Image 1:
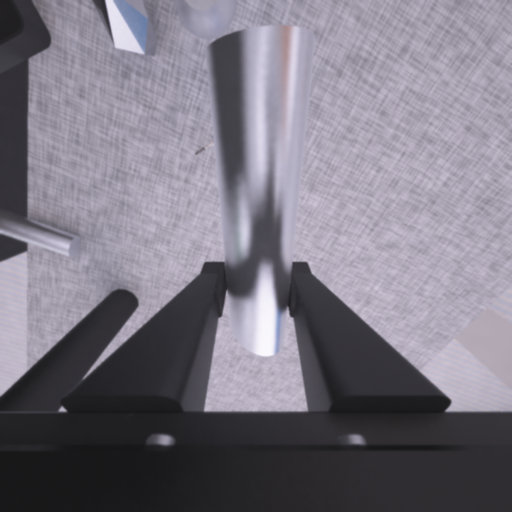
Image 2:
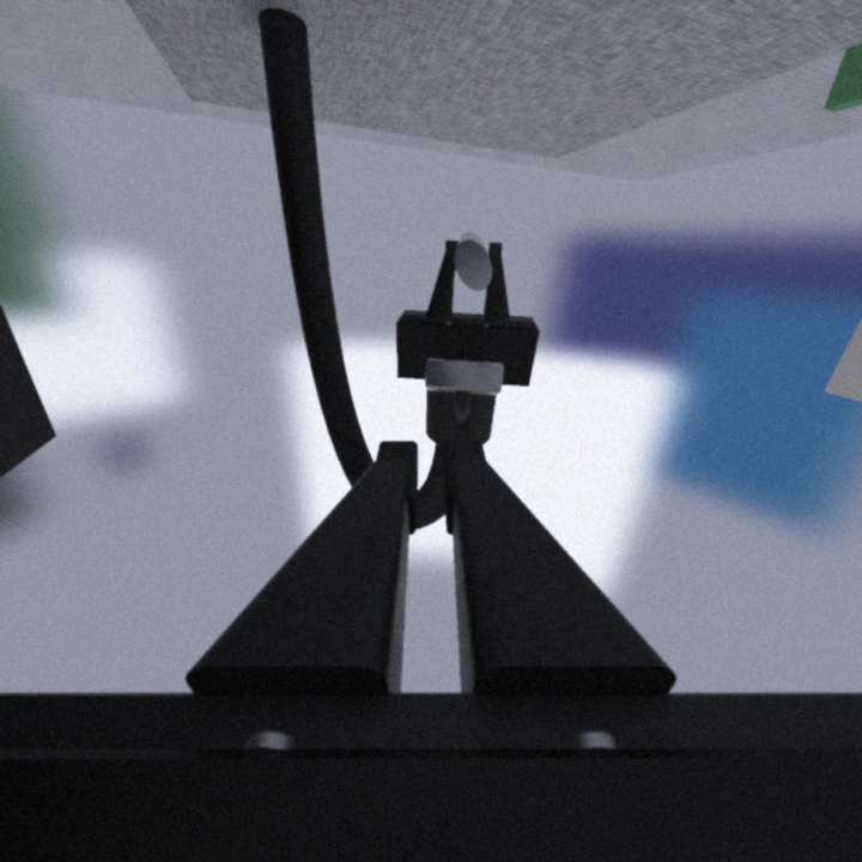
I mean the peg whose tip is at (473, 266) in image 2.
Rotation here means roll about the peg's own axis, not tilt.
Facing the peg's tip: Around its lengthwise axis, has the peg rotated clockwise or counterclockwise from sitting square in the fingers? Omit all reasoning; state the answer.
Counterclockwise
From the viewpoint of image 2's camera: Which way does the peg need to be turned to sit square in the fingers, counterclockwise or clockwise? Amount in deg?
Clockwise, 30°
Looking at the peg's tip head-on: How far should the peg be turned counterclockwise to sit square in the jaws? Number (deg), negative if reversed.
-30
